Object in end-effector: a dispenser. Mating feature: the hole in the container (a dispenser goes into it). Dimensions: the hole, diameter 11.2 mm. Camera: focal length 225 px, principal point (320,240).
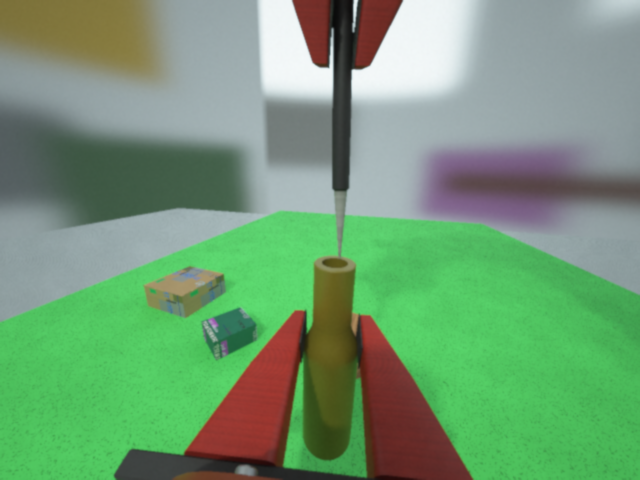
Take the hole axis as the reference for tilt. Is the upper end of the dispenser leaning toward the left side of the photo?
Yes
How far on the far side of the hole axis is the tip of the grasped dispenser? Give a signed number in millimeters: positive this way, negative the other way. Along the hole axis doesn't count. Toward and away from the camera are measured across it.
4.2
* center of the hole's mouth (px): (334,262)
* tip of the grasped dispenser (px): (339,257)
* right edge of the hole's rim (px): (348,263)
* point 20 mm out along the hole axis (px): (337,216)
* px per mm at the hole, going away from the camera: 0.9
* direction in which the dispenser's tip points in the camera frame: [0.01, 0.96, 0.29]
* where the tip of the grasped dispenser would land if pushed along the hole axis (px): (339,259)
